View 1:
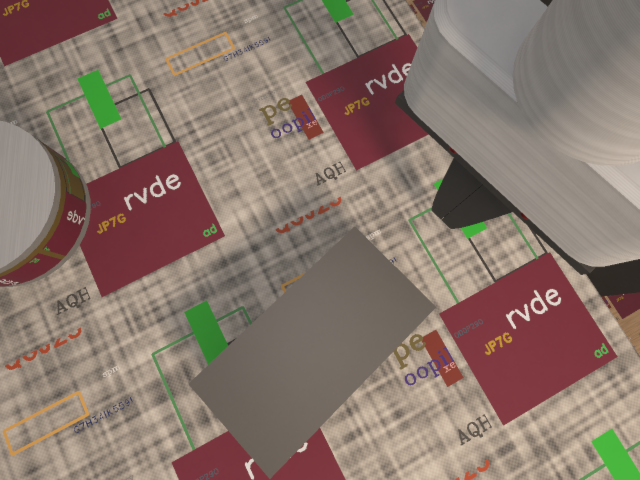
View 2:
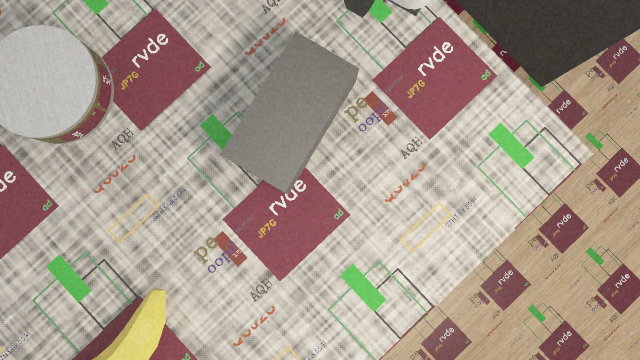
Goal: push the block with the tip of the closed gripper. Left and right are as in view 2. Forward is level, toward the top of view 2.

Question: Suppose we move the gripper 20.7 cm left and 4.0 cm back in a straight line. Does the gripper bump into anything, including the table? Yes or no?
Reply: Yes
